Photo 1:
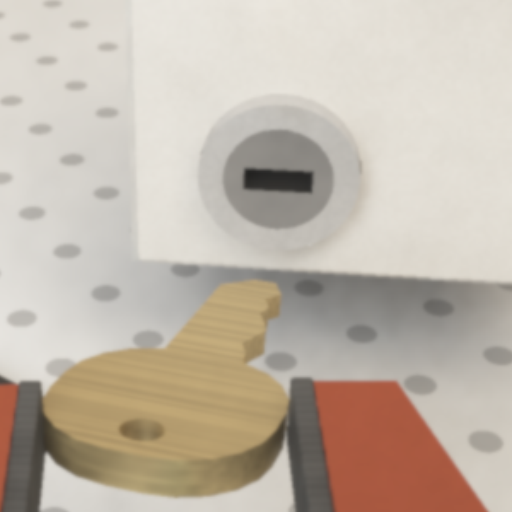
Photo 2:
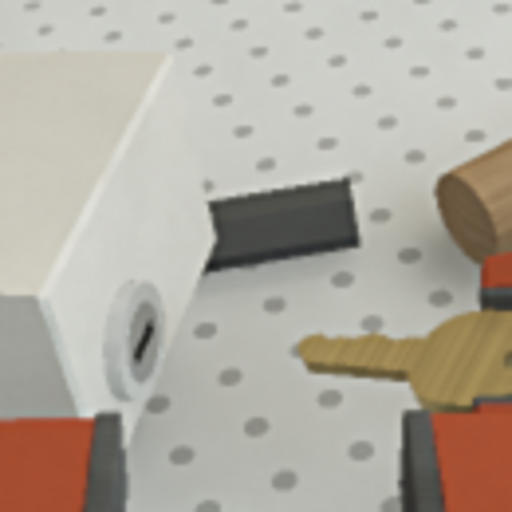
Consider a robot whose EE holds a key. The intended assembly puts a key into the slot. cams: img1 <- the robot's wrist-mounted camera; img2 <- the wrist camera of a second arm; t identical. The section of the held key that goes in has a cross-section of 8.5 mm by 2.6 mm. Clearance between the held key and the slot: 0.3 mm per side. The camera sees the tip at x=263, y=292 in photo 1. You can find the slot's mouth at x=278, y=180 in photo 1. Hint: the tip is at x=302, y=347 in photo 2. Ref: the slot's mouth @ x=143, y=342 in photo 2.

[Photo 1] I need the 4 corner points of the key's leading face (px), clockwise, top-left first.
x=253, y=279, x=275, y=283, x=273, y=305, x=252, y=301
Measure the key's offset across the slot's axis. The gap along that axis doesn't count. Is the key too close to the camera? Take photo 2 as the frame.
Yes.
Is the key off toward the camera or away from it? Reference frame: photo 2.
toward
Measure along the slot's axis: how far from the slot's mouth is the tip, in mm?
28.8 mm
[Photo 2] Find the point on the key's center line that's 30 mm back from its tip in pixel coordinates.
x=462, y=362
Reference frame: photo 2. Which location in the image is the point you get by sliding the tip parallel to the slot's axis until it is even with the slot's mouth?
x=142, y=335
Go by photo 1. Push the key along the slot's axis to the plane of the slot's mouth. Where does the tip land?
x=279, y=170
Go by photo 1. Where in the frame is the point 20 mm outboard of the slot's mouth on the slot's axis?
x=267, y=261
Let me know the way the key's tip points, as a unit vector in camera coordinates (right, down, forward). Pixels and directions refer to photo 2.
[-0.82, -0.12, 0.56]
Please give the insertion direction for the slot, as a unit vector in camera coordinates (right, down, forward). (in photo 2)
[-0.95, -0.10, 0.29]
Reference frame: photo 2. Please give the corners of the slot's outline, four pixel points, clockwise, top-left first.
x=149, y=317, x=153, y=330, x=137, y=367, x=133, y=354
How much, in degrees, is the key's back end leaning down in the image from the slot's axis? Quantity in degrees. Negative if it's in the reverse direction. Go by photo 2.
0
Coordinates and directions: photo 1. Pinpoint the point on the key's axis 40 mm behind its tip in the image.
x=138, y=451
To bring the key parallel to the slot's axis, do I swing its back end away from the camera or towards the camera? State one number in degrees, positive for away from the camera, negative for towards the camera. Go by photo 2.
+17
